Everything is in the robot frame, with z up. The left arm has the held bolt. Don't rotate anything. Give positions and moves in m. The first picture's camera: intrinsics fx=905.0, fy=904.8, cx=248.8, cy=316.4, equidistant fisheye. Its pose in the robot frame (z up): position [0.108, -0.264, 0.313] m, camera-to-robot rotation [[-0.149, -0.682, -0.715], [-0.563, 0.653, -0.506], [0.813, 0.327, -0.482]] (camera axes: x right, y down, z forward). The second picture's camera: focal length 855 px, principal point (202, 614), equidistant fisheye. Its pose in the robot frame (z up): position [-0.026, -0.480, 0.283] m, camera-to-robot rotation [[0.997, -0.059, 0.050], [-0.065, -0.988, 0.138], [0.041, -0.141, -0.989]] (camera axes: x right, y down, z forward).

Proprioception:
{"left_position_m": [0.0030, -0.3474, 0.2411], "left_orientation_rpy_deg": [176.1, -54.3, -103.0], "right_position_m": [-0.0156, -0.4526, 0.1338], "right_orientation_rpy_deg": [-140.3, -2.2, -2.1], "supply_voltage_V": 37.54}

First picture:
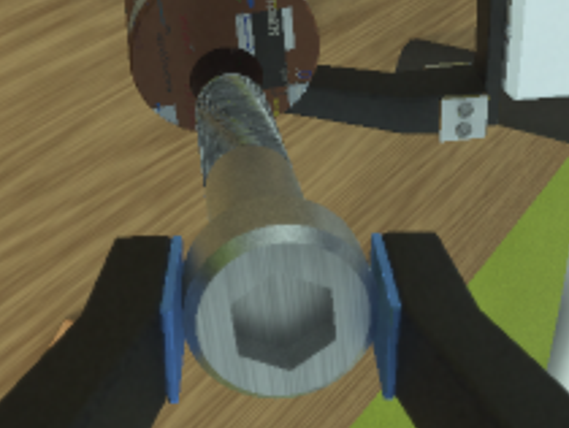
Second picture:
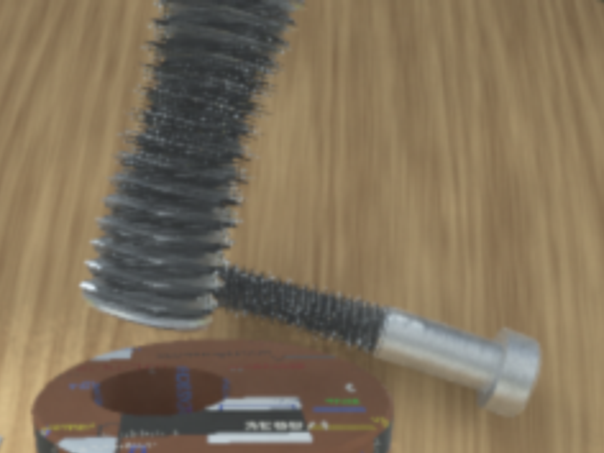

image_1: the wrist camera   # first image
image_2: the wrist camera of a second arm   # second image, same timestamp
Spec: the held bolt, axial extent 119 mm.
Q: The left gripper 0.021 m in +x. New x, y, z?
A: [0.0240, -0.3474, 0.2411]
